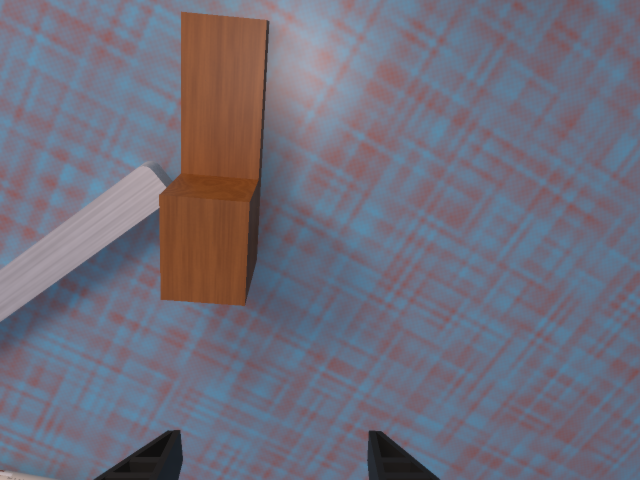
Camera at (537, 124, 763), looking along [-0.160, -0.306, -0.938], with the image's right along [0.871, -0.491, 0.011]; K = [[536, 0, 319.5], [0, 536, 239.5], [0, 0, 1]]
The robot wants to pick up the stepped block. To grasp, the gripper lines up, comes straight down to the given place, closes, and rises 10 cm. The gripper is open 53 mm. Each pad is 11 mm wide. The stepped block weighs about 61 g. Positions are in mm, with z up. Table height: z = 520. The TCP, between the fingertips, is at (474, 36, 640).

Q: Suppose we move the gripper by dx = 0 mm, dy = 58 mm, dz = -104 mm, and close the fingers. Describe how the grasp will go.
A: It's held firmly, and lifts cleanly.

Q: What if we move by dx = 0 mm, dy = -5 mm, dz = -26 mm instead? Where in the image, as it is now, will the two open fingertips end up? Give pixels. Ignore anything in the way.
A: (209, 401) and (368, 401)

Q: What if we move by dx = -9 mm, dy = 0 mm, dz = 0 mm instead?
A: (155, 457) and (340, 458)

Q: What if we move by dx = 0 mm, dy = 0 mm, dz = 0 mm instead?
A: (181, 444) and (367, 444)
